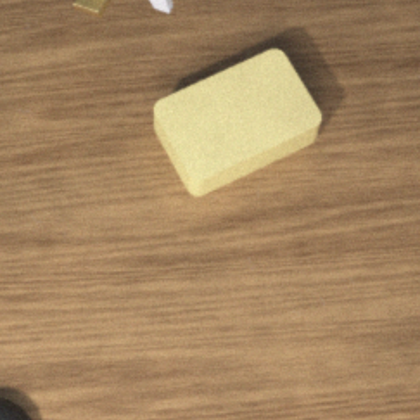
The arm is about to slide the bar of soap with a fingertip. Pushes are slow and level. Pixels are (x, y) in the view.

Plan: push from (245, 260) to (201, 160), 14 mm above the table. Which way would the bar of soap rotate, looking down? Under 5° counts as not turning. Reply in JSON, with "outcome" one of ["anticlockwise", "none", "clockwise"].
{"outcome": "clockwise"}
